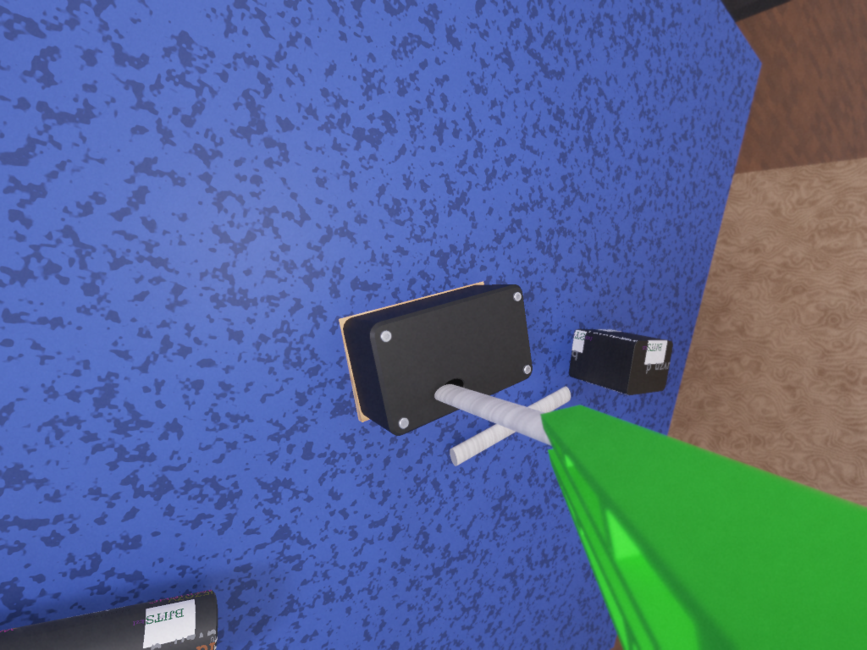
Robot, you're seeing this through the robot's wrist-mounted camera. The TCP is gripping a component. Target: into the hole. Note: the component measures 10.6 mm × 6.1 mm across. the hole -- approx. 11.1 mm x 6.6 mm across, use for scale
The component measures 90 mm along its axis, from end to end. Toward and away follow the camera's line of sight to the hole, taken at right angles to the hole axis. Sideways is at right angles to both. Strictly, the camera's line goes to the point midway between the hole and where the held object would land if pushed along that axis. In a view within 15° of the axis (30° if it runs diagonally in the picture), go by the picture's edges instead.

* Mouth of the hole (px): [453, 387]
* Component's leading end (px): [445, 392]
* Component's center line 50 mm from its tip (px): [525, 420]
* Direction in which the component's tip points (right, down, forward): [-0.45, -0.02, 0.89]
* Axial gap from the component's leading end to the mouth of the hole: 2 mm
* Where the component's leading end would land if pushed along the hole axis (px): [443, 391]
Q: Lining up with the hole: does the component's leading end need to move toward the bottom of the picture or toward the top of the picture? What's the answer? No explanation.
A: Up
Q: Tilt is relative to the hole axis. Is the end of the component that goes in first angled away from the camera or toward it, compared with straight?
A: away
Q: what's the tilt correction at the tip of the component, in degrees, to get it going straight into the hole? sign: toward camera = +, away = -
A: +7°
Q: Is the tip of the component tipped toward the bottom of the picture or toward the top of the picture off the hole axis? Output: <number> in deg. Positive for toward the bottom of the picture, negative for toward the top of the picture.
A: 1
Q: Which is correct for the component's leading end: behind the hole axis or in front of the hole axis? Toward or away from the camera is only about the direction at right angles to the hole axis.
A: In front
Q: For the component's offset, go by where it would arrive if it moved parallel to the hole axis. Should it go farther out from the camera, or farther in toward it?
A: Farther out from the camera, 4 mm.
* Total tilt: 7 deg
